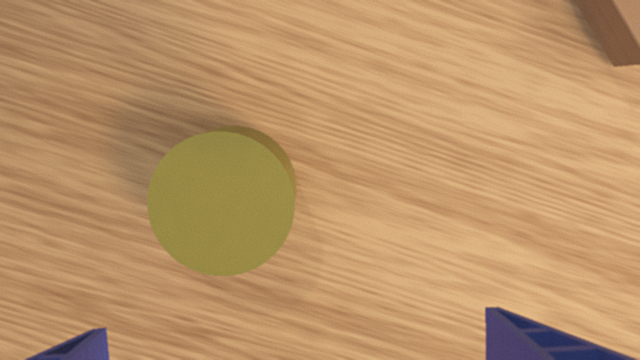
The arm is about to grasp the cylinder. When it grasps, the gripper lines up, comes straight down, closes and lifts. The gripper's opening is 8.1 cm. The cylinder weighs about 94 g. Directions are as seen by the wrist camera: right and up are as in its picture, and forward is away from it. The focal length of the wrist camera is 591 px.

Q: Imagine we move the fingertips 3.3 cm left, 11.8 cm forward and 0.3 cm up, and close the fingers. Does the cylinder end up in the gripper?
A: No.

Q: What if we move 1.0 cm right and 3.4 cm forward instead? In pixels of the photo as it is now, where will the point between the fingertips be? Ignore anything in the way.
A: (338, 316)

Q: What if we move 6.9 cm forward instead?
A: (306, 292)

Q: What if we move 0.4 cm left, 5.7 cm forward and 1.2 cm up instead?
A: (290, 260)

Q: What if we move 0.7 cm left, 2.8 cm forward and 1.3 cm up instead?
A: (276, 274)

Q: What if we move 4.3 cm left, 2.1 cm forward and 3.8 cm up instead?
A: (129, 176)
